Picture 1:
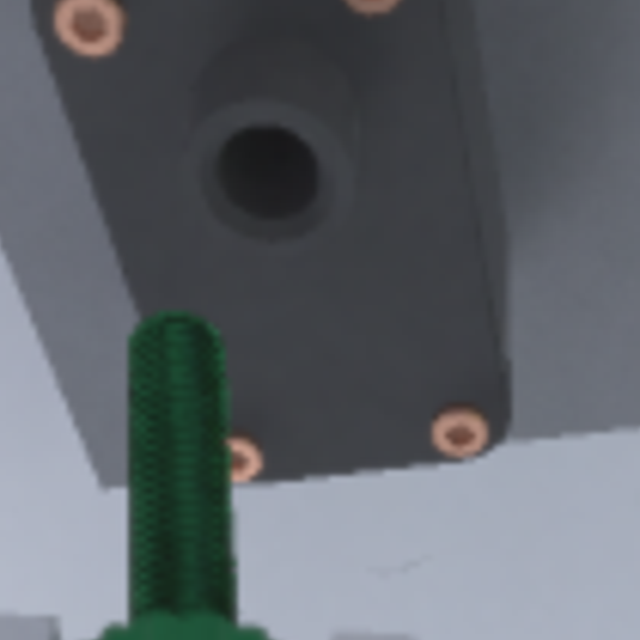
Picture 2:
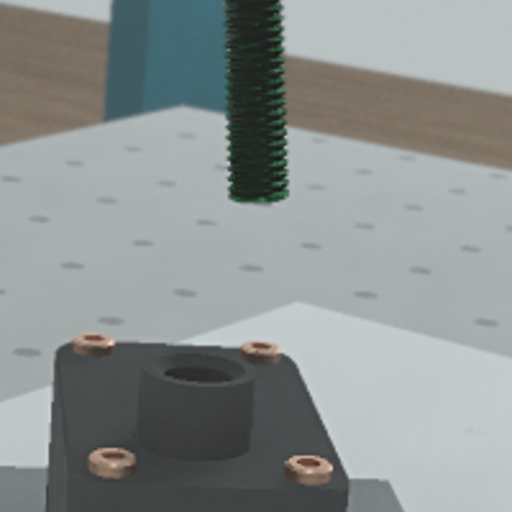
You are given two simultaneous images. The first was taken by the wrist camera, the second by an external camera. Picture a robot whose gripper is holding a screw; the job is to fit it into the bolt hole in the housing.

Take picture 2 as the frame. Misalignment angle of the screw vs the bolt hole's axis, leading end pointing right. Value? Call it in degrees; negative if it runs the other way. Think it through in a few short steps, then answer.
Leading end at (258, 197)
20 mm back along its center line: (254, 37)
If it were straight, that would be at (272, 38)
The difference has a component of 18.7 px left
At about 8.18 px/mm, that's 18.7 / 8.18 = 2.3 mm
Its rear end leans asin(2.3 / 20) = 7° that way, so its leading end points right
Answer: 7
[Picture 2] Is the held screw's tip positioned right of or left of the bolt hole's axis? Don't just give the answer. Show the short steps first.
Leading end at (258, 197), bolt hole at (199, 367)
Gap along the axis ≈ 23.1 mm
Pushed straight in, it lands at (242, 372)
Its miss has a component of 43.9 px right
Scale that way ≈ 7.79 px/mm
Offset = 43.9 / 7.79 = 5.6 mm
Answer: Right
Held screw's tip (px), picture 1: (176, 349)
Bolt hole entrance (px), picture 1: (267, 182)
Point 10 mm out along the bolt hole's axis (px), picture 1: (259, 252)
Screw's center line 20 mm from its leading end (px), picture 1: (181, 524)
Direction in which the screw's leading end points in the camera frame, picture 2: [0.02, 0.96, 0.29]
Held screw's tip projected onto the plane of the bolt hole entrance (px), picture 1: (202, 179)
